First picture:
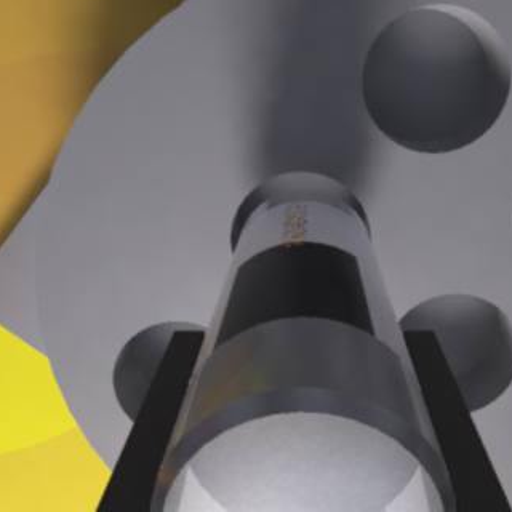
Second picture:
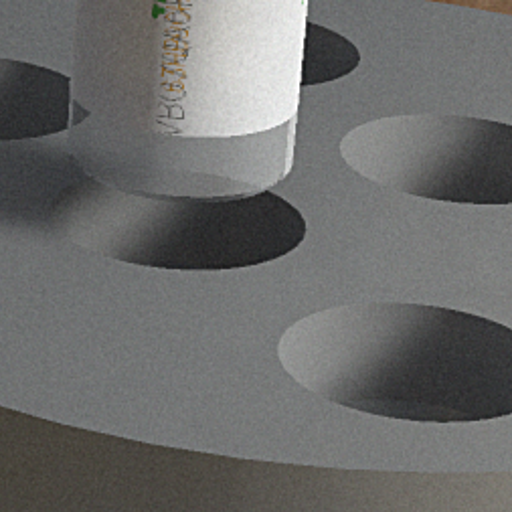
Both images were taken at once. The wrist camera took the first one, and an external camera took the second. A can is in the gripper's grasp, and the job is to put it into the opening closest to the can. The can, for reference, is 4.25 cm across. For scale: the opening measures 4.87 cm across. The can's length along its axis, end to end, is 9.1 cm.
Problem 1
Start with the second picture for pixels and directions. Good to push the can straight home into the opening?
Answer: Yes. It's lined up and straight, so guide it straight in.
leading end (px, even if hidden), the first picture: (304, 250)
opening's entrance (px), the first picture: (300, 240)
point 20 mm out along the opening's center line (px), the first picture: (300, 266)
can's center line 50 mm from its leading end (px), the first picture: (304, 346)
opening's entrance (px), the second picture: (178, 218)
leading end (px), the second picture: (179, 163)
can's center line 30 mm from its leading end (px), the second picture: (190, 11)
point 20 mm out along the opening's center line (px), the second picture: (185, 119)
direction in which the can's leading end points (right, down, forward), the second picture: [-0.10, 0.89, 0.45]
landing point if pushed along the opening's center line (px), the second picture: (175, 215)
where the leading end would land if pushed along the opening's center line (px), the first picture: (304, 237)
